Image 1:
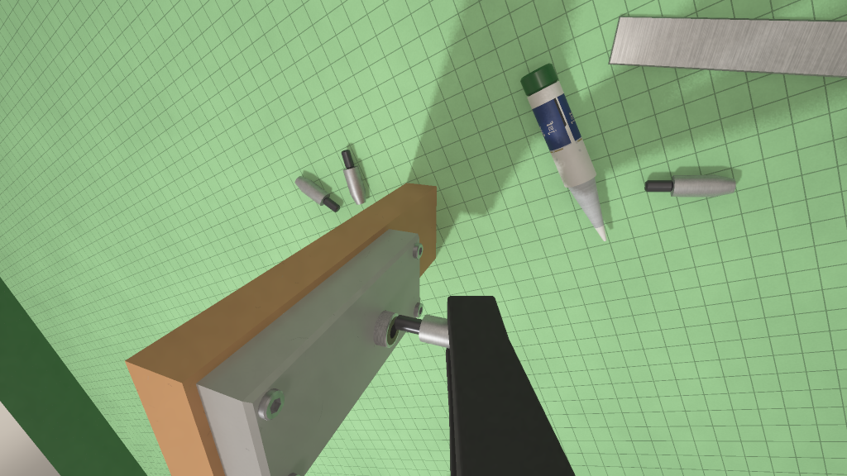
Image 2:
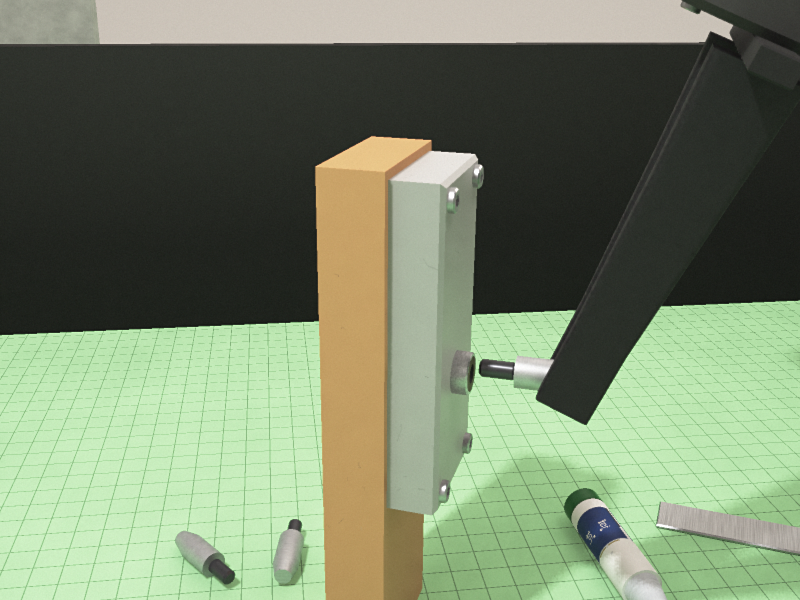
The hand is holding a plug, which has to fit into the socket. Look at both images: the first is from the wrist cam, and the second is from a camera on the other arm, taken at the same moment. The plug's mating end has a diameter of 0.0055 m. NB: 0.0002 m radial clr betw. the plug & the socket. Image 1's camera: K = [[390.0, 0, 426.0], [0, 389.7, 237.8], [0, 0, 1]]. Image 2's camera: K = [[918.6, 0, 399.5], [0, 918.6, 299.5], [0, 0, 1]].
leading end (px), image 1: [396, 321]
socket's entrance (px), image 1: [393, 330]
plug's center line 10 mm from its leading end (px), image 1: [421, 327]
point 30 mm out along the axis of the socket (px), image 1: [471, 350]
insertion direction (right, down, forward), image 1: [-0.93, -0.15, 0.34]
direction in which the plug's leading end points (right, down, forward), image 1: [-0.93, -0.13, 0.35]
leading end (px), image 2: [479, 367]
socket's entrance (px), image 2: [471, 373]
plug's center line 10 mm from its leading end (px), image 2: [512, 371]
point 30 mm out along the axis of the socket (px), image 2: [572, 387]
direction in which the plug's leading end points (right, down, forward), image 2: [-0.96, -0.10, 0.25]
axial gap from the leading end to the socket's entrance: 2 mm
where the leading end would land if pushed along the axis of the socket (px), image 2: [474, 366]
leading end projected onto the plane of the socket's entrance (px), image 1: [392, 320]

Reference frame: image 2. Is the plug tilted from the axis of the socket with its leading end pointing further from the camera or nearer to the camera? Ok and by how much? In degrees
1° nearer

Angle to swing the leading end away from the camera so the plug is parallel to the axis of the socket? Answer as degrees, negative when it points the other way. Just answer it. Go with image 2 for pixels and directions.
1

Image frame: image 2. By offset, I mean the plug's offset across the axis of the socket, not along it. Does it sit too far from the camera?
Yes.

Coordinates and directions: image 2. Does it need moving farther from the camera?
No.
